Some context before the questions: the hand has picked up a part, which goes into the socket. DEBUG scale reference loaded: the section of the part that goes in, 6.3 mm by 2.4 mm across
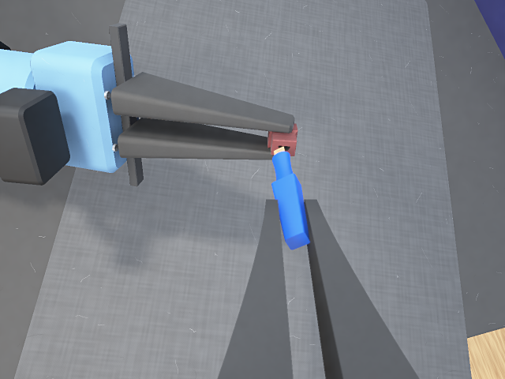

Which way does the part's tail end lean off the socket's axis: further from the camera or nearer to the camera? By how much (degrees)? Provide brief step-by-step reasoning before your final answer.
If it were straight, the part would be seen about 27° from end-on
It's seen about 28° from end-on
Its tail end leans 28 - 27 = 1° further from the camera, so its tip points nearer to the camera
Answer: further, 1 degree
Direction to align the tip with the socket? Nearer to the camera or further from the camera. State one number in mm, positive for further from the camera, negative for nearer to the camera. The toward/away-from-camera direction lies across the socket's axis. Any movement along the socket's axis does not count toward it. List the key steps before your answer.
Tip at x=279, y=150, socket at x=283, y=148
Gap along the axis ≈ 2.4 mm
Pushed straight in, it lands at x=279, y=148
Its miss has a component of 0.8 px nearer to the camera
Scale that way ≈ 1.57 px/mm
Offset = 0.8 / 1.57 = 0.5 mm
Answer: 0.5
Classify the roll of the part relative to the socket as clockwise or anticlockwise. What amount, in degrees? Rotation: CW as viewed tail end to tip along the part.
anticlockwise, 32 degrees
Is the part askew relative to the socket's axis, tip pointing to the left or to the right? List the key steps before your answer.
Tip at x=279, y=150
50 mm back along its center line: x=289, y=201
If it were straight, that would be at x=285, y=201
The difference has a component of 3.9 px to the right
At about 2.23 px/mm, that's 3.9 / 2.23 = 1.7 mm
Its tail end leans asin(1.7 / 50) = 2° that way, so its tip points to the left
Answer: left
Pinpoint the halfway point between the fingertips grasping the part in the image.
x=290, y=206
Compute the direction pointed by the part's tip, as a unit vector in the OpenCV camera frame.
[-0.03, -0.56, 0.83]
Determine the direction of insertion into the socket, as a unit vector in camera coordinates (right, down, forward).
[0.01, -0.55, 0.84]
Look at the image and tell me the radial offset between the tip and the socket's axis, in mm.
2.7 mm
